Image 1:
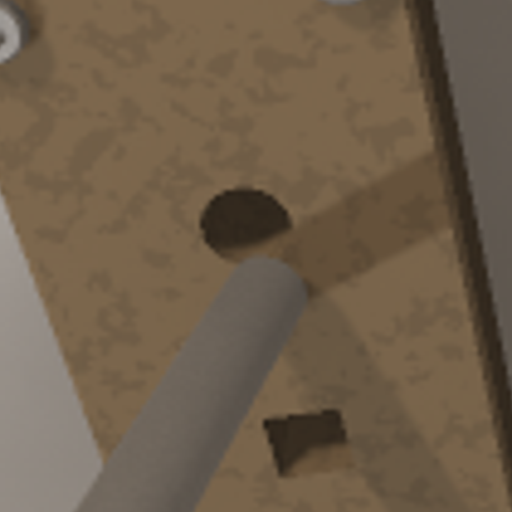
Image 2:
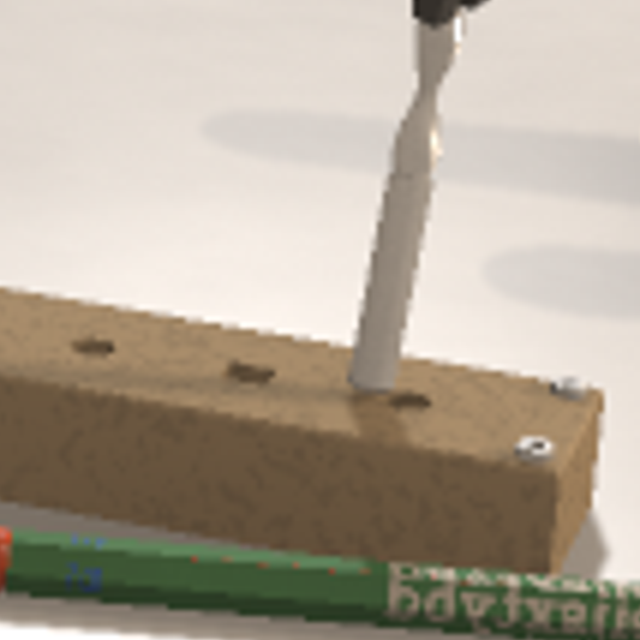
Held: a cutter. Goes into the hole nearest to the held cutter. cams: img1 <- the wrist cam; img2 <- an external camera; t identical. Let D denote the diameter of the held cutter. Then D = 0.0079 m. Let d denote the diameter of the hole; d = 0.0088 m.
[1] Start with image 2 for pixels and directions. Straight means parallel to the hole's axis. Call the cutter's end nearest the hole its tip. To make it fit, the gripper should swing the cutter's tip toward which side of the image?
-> Right
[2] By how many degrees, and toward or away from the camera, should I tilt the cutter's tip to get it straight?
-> 12 degrees, away from the camera.
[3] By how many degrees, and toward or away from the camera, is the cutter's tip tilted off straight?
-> 12 degrees, toward the camera.
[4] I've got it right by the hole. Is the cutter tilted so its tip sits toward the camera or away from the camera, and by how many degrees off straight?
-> Tip toward the camera, 12°
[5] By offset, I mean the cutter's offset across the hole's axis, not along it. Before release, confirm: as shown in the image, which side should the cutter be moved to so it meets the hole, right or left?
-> Right
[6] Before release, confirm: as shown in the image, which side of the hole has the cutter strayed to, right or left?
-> Left
